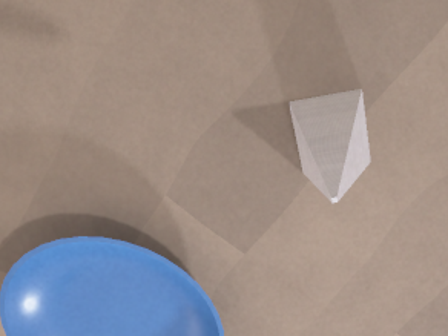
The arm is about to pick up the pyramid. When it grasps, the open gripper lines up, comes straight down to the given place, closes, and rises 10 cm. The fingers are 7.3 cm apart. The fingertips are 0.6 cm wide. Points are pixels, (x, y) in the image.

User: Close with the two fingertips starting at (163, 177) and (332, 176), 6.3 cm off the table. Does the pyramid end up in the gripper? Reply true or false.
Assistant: false
